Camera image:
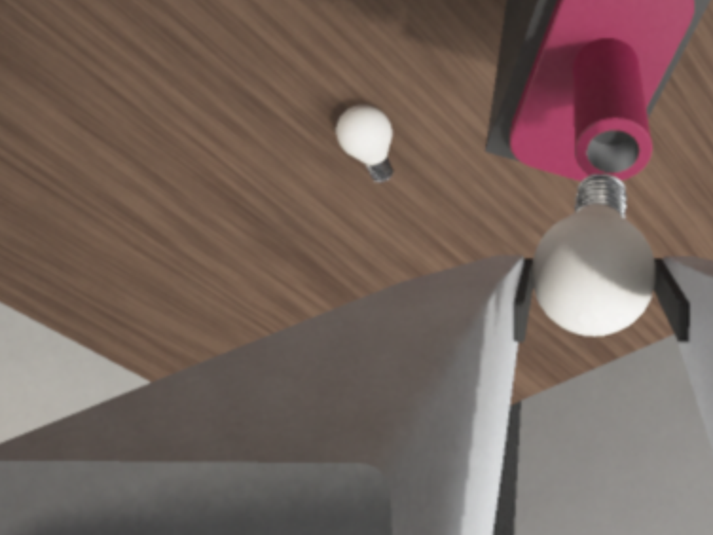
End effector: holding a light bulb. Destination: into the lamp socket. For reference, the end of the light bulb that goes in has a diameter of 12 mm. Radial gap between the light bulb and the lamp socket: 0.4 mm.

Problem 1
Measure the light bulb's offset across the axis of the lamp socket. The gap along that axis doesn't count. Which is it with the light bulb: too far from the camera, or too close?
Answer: Too far from the camera, 4.9 mm.
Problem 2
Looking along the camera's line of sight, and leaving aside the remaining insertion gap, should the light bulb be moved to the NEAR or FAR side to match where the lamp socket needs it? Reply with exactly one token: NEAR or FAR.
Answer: NEAR
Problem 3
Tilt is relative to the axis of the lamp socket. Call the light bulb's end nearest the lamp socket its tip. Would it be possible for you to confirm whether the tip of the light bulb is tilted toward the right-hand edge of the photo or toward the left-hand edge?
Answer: It is tilted toward the right-hand edge.
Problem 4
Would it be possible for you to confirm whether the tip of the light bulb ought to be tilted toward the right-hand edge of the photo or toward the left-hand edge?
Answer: It ought to be tilted toward the left-hand edge.
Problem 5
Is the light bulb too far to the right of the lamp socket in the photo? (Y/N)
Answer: N
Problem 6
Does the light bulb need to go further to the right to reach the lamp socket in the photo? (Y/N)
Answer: Y
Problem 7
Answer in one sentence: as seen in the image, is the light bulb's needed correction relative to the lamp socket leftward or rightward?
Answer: Its needed correction is rightward.
